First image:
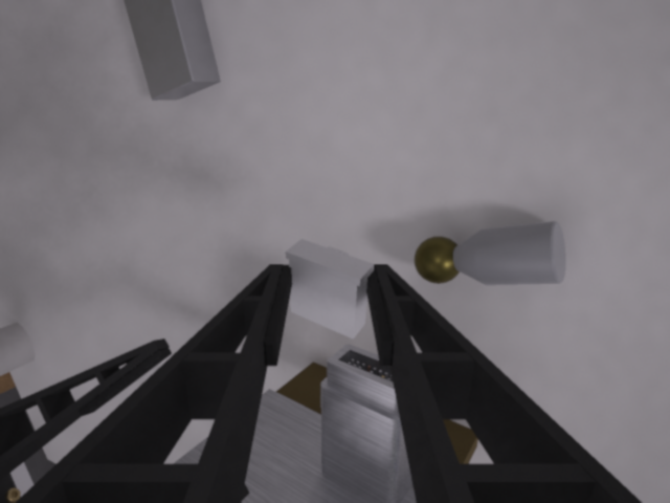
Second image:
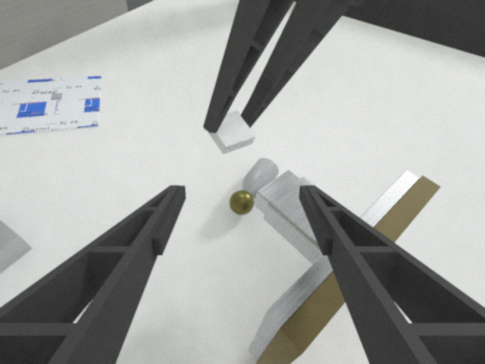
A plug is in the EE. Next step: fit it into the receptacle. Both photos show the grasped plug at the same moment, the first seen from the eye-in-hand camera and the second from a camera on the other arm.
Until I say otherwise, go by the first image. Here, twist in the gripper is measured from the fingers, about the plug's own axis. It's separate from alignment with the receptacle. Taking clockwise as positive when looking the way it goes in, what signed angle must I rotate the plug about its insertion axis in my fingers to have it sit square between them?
-31°
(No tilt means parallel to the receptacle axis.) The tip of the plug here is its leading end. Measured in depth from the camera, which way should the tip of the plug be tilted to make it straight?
Toward the camera
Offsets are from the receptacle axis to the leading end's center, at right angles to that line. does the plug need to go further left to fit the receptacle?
no
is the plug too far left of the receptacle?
yes
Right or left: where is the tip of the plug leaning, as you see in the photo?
left
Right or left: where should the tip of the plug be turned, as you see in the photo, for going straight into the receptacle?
right
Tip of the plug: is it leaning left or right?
Left.
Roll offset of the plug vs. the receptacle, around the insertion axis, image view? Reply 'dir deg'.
ccw 4
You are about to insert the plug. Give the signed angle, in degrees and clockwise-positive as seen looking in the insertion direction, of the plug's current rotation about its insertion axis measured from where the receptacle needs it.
-4°
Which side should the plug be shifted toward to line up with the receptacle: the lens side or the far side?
the far side
